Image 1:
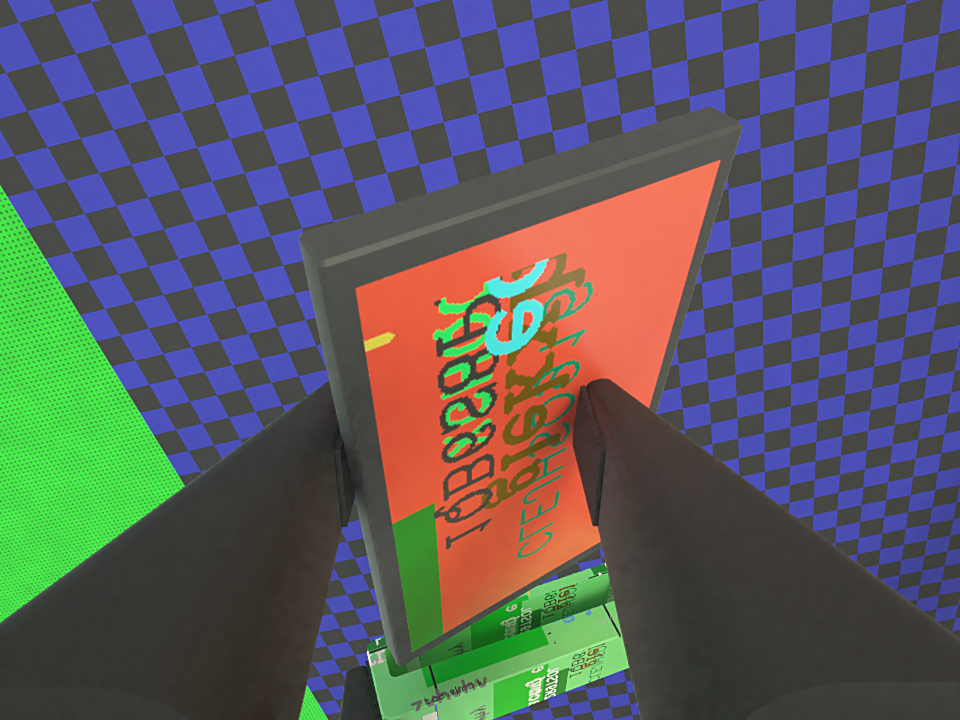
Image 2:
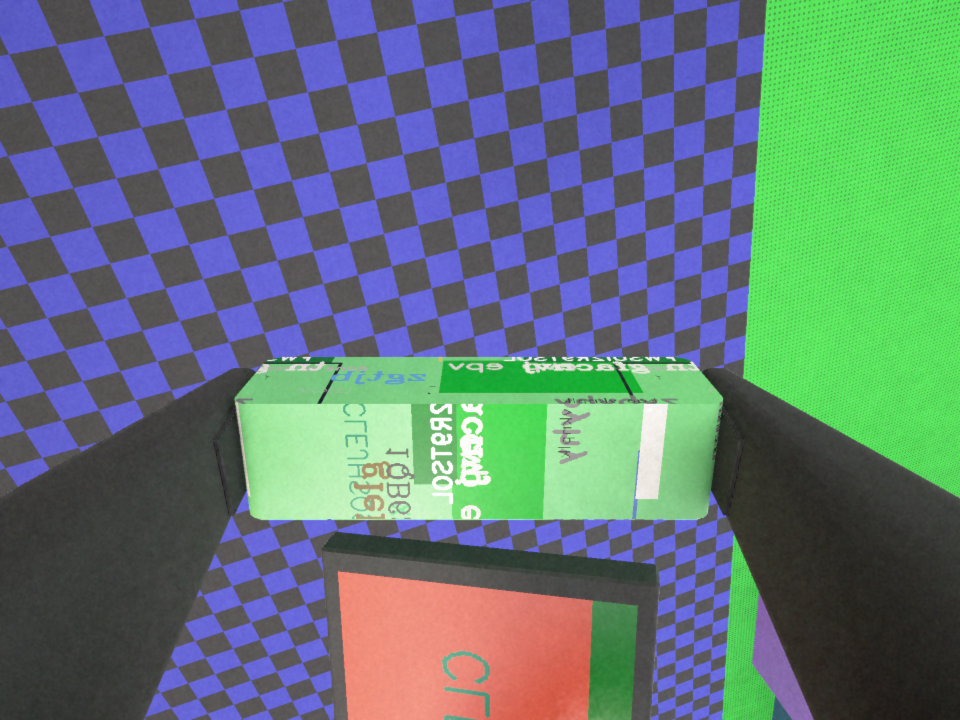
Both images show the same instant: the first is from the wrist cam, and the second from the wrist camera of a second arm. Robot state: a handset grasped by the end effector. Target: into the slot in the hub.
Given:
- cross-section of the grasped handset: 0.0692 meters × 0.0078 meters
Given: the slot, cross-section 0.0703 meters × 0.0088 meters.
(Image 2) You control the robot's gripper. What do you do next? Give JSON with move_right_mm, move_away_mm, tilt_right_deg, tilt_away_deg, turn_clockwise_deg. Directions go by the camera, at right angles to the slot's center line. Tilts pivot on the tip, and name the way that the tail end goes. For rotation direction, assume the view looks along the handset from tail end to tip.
{"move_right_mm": 0.1, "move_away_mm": -0.1, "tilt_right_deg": -1, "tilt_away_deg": 6, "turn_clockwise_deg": 12}
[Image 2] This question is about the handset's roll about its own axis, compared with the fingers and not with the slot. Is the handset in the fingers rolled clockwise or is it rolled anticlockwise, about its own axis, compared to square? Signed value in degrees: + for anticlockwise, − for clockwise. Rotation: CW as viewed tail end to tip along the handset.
31
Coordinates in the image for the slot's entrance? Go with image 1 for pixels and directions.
[508, 621]
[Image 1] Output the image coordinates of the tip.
[509, 586]
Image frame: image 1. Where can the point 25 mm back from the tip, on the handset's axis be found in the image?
[514, 537]
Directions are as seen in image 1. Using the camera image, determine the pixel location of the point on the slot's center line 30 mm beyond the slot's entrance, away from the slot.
[510, 560]
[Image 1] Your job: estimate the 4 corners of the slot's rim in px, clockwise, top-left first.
[383, 648], [612, 571], [627, 596], [390, 678]
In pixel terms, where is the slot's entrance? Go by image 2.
[485, 478]
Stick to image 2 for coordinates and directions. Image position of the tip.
[484, 555]
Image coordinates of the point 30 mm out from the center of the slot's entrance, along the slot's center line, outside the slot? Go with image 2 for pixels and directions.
[484, 603]
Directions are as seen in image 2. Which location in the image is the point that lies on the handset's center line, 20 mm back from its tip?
[485, 639]
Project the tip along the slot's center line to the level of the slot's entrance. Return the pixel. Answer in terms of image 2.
[485, 478]
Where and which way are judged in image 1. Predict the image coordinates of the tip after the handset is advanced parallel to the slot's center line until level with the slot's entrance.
[508, 621]
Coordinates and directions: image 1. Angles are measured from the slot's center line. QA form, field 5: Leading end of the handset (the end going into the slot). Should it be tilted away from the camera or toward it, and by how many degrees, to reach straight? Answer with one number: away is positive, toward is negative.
-5°
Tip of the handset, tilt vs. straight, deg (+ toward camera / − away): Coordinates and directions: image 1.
-5°
